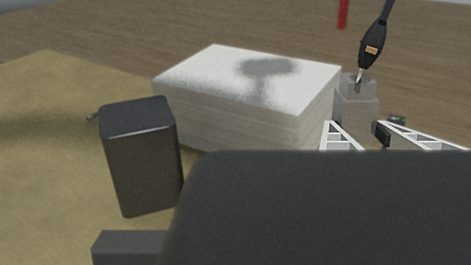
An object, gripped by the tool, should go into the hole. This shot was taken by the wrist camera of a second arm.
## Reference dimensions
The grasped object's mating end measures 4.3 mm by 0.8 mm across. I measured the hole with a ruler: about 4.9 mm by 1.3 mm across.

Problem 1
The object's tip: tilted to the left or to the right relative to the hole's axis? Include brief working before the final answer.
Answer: Tip at [356, 82]
20 mm back along its center line: [378, 28]
If it were straight, that would be at [363, 26]
The difference has a component of 15.3 px to the right
At about 2.98 px/mm, that's 15.3 / 2.98 = 5.1 mm
Its tail end leans asin(5.1 / 20) = 15° that way, so its tip points to the left
Final answer: Left
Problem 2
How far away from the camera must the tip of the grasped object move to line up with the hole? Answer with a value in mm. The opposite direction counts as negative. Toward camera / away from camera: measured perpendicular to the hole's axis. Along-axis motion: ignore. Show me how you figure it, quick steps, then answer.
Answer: Tip at [356, 82], hole at [358, 78]
Gap along the axis ≈ 0.3 mm
Pushed straight in, it lands at [356, 83]
Its miss has a component of 5.1 px nearer to the camera
Scale that way ≈ 0.78 px/mm
Offset = 5.1 / 0.78 = 6.5 mm
Final answer: 6.5
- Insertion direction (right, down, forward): [0.00, 0.90, 0.43]
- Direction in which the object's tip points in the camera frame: [-0.28, 0.89, 0.37]
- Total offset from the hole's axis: 6.6 mm
